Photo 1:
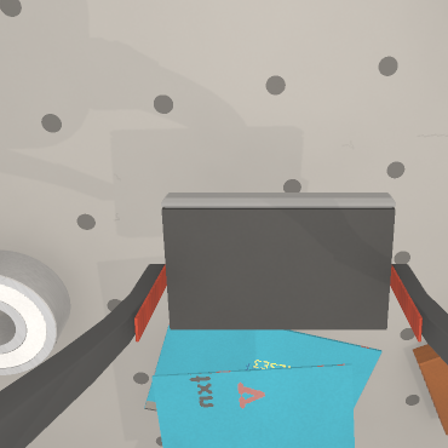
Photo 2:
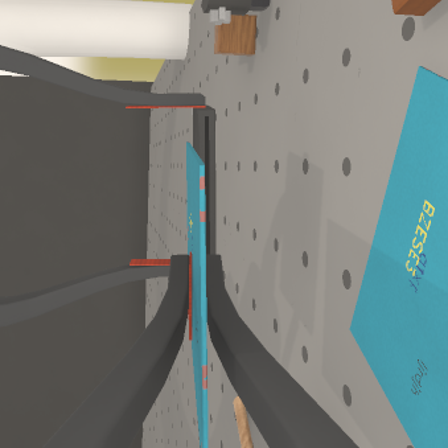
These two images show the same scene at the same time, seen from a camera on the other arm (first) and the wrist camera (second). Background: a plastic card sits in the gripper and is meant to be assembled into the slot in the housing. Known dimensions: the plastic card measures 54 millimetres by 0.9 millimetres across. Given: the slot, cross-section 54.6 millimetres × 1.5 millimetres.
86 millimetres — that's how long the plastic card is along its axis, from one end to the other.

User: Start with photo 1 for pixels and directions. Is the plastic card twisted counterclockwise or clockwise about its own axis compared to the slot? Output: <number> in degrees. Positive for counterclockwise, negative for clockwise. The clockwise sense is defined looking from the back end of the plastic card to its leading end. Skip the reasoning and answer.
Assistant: 0
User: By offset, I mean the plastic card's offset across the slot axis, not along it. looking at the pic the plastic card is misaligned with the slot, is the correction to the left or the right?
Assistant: to the right
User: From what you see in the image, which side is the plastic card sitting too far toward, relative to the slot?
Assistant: The left
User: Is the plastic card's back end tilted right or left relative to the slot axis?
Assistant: Right
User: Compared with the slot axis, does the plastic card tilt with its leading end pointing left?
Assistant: Yes
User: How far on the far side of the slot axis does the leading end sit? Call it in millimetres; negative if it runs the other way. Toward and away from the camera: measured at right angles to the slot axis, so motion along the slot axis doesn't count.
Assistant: -6.8
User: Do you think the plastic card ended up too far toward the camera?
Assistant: Yes
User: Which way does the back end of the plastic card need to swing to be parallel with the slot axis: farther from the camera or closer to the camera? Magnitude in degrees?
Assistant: Farther, 1 degree
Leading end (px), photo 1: (251, 370)
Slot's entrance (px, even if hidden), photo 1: (278, 324)
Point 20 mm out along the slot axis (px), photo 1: (278, 384)
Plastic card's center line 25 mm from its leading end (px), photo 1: (258, 445)
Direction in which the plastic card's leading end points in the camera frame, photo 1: [-0.07, -0.97, -0.25]
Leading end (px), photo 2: (188, 223)
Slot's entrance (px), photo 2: (207, 194)
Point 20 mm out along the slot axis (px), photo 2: (212, 208)
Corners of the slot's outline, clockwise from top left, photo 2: (204, 118), (208, 118), (210, 268), (205, 269)
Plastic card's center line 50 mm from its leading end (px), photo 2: (194, 267)
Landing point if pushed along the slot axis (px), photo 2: (187, 215)
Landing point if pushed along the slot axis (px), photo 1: (250, 340)
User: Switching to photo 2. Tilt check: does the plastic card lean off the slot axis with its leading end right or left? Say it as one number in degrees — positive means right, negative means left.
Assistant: +1
